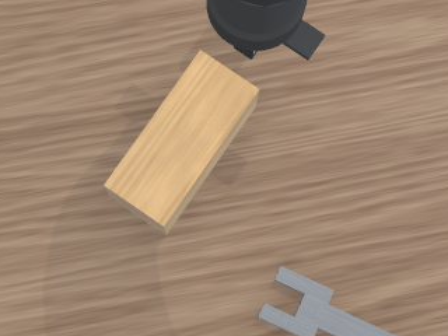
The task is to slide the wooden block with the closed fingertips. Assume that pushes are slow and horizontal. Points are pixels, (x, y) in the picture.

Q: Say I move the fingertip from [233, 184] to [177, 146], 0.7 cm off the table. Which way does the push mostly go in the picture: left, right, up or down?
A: left

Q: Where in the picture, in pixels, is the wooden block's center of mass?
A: [182, 144]

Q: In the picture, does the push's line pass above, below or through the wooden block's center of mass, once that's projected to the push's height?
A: Through it

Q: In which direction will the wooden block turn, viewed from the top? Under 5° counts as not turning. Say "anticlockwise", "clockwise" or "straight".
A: straight
